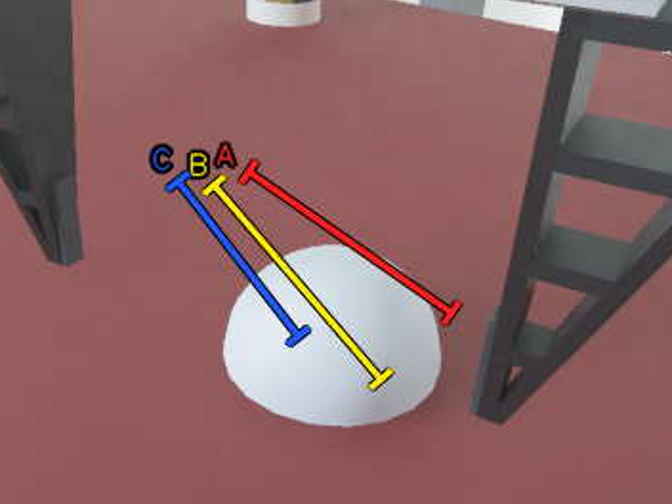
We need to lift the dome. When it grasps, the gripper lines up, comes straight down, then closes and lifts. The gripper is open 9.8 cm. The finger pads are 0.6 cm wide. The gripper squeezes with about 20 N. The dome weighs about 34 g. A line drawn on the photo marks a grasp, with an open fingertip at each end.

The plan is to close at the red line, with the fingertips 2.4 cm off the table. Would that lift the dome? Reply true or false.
false
